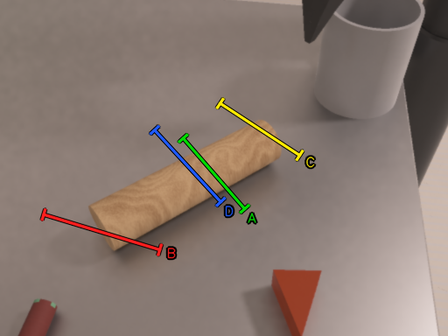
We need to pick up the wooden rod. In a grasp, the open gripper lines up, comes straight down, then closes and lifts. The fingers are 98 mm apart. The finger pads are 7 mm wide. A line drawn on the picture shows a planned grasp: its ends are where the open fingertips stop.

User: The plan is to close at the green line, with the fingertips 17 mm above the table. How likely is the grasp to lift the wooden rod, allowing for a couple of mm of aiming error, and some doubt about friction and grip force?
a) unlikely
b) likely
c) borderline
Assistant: b
